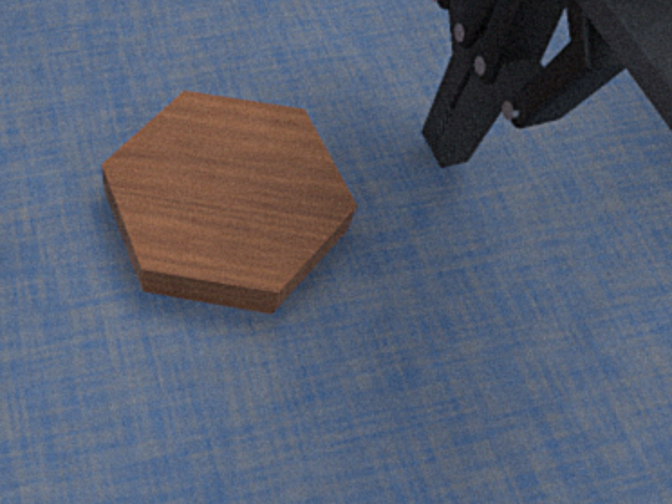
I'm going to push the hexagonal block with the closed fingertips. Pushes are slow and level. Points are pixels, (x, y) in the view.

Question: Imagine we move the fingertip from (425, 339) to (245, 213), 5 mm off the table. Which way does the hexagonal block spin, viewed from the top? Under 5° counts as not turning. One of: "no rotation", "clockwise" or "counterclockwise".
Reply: no rotation
